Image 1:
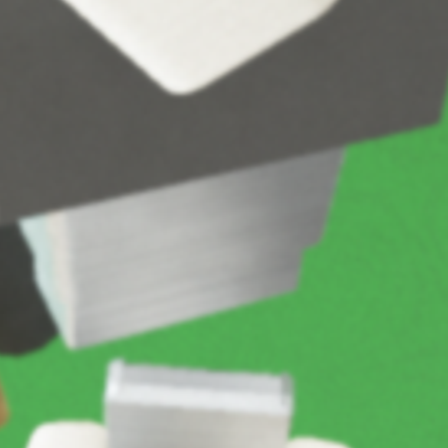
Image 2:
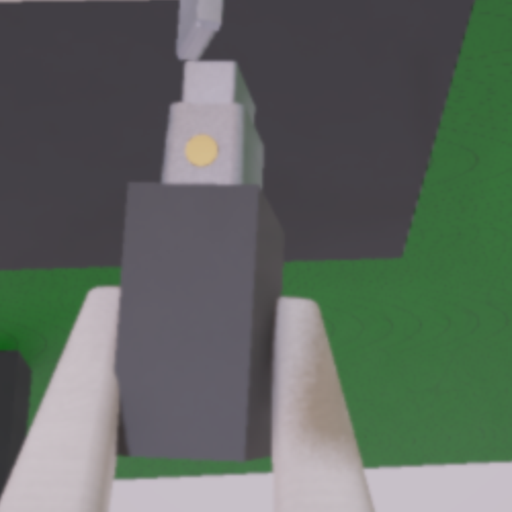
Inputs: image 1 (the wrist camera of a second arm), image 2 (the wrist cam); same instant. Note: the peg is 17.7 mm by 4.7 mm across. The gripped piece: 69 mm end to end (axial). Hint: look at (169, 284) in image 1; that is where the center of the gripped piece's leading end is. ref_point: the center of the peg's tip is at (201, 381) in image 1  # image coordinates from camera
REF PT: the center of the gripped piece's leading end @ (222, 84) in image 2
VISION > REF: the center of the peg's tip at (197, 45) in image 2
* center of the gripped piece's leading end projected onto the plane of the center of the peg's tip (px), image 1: (167, 342)
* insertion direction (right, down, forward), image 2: [0.04, -0.99, 0.16]
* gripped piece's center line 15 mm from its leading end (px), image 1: (174, 165)

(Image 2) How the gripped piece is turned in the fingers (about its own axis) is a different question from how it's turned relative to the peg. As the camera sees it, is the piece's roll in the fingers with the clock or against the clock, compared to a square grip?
against the clock
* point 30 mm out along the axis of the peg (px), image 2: (187, 196)
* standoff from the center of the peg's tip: 8.5 mm
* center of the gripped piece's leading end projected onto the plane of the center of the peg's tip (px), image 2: (224, 42)

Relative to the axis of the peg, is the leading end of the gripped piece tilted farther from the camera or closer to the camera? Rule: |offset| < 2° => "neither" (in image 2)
neither

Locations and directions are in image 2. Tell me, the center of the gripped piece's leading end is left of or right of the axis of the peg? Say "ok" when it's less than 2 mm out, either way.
right

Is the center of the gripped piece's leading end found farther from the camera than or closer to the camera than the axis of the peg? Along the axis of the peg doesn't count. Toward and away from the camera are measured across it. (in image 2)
closer

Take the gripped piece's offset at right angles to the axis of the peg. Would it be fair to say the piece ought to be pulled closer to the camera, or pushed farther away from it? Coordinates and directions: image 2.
pushed
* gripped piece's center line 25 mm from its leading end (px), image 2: (214, 213)
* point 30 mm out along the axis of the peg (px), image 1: (218, 149)
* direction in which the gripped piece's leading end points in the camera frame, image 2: [0.04, -0.99, 0.16]

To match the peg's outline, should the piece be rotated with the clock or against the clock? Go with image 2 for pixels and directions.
with

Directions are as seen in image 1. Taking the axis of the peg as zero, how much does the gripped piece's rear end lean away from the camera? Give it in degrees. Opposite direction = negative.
0
